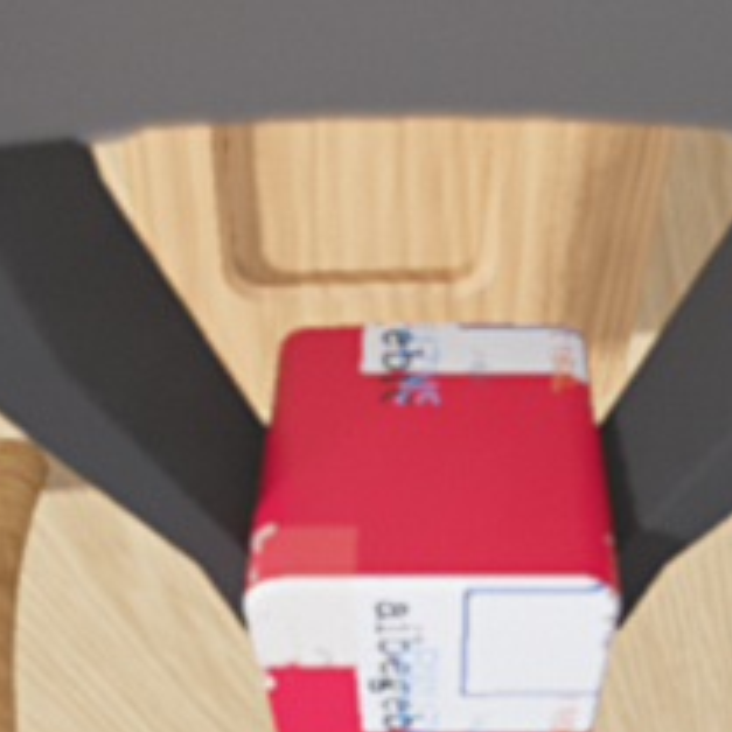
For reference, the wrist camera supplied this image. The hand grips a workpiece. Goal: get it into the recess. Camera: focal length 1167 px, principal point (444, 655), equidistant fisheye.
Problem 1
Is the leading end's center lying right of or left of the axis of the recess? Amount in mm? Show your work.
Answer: Leading end at (432, 430), recess at (359, 189)
Gap along the axis ≈ 42.6 mm
Pushed straight in, it lands at (412, 253)
Its miss has a component of 46.9 px right
Scale that way ≈ 6.17 px/mm
Offset = 46.9 / 6.17 = 7.6 mm
So: right, 7.6 mm
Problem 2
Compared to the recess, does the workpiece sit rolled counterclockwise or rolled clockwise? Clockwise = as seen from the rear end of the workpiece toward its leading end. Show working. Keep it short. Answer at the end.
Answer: Across its leading end, its midline runs from (294, 431) to (570, 431)
Matched to the recess, that would run from (293, 427) to (569, 436)
So it's rolled about 3° counterclockwise
So: counterclockwise
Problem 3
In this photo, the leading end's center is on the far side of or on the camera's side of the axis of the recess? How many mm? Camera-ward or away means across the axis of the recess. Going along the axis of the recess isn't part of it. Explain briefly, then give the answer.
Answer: Leading end at (432, 430), recess at (359, 189)
Gap along the axis ≈ 42.6 mm
Pushed straight in, it lands at (412, 253)
Its miss has a component of 68.8 px away from the camera
Scale that way ≈ 4.98 px/mm
Offset = 68.8 / 4.98 = 13.8 mm
So: far side, 13.8 mm
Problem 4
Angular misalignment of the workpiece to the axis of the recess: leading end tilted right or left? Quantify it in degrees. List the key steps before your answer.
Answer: Leading end at (432, 430)
30 mm back along its center line: (432, 601)
If it were straight, that would be at (451, 599)
The difference has a component of 19.2 px left
At about 8.04 px/mm, that's 19.2 / 8.04 = 2.4 mm
Its rear end leans asin(2.4 / 30) = 5° that way, so its leading end points right
So: right, 5°
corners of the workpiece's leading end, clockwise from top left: (281, 326), (583, 326), (559, 520), (305, 520)
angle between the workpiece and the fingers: 73°
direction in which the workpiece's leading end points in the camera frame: [-0.01, -0.83, 0.56]
